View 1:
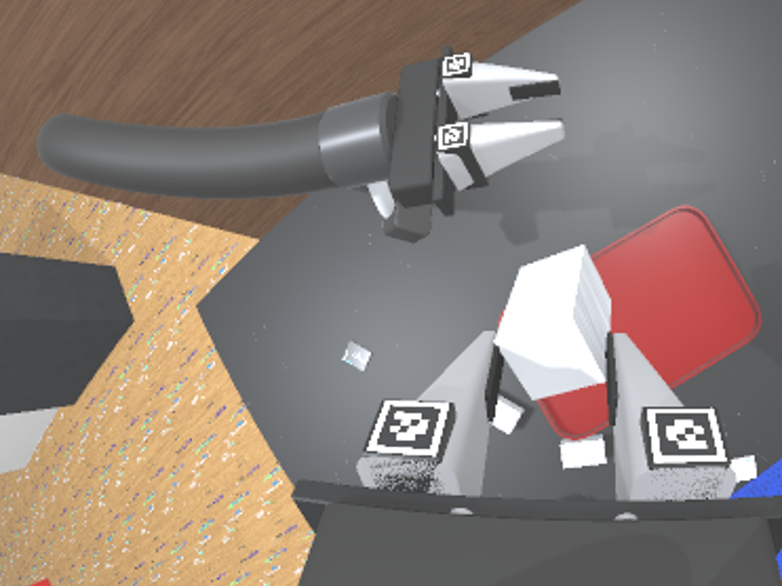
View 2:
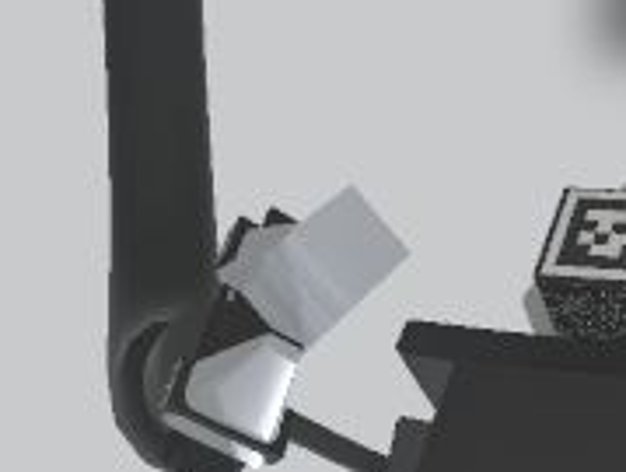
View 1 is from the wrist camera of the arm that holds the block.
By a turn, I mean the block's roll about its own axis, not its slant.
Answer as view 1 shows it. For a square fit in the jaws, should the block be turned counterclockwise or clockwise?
clockwise
